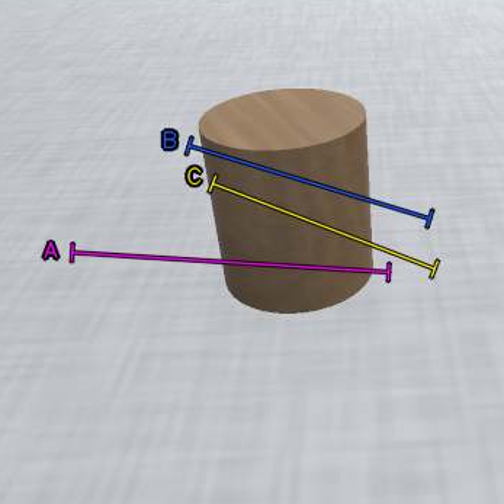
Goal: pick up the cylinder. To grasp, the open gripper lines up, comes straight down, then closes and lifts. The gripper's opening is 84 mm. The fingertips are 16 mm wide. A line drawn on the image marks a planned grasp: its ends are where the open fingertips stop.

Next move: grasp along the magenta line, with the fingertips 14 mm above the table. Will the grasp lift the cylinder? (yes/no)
no
